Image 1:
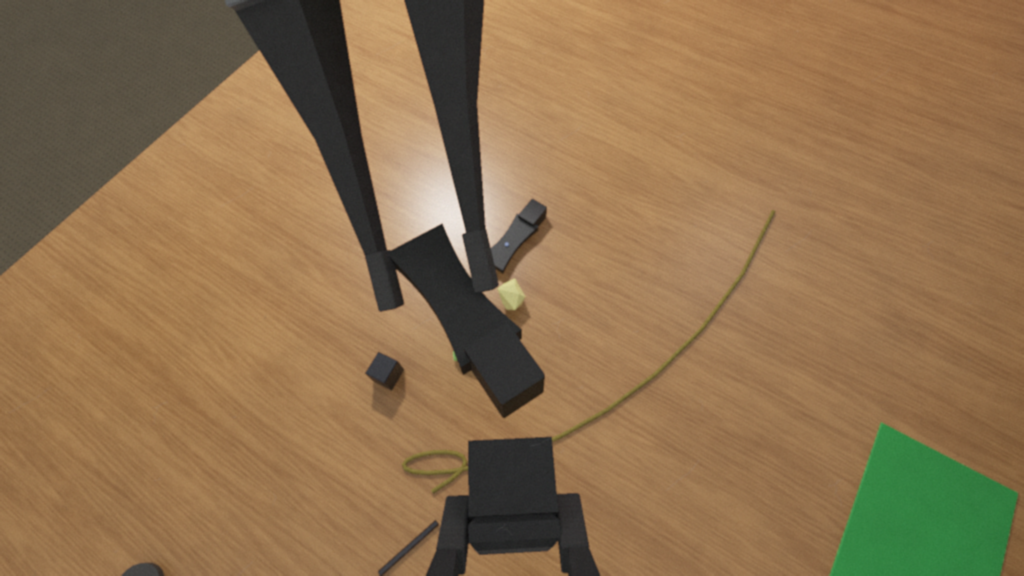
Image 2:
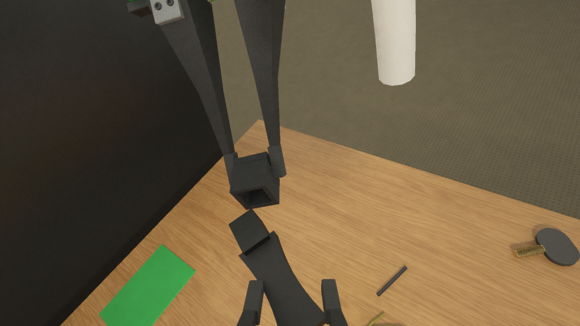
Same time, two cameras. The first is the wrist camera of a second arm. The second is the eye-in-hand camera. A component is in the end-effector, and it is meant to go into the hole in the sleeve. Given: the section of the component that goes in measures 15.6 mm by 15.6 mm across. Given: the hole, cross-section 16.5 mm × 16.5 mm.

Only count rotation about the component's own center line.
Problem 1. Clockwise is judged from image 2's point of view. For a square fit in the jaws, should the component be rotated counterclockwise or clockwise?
Clockwise
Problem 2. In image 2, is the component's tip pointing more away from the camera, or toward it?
Away
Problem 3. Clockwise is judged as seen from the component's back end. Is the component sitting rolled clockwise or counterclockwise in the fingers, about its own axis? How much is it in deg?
Counterclockwise, 18°
